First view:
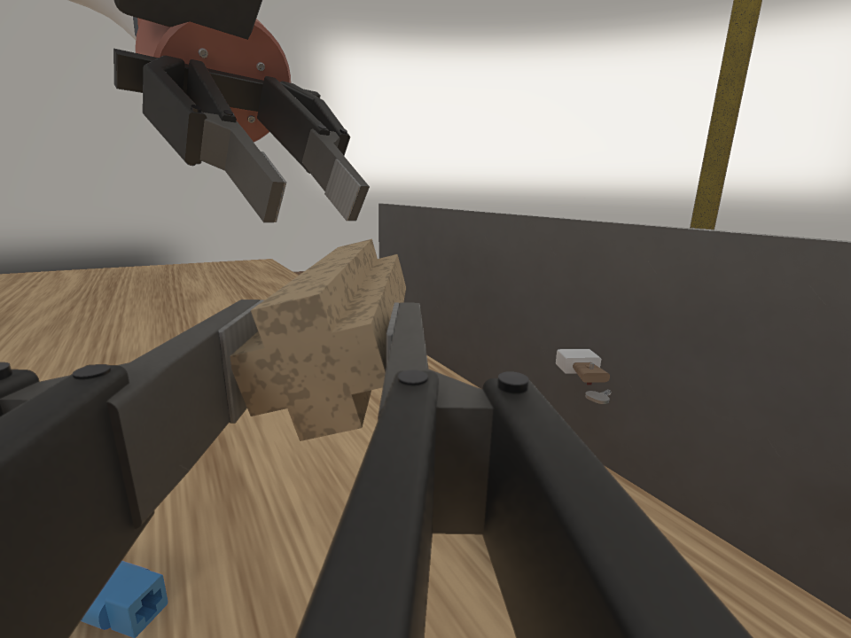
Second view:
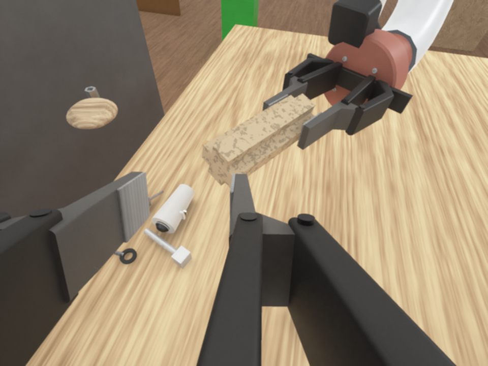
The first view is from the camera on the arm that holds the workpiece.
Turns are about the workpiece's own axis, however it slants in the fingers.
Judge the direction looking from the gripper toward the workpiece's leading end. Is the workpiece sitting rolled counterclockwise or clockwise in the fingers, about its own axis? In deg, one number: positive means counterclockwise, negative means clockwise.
15
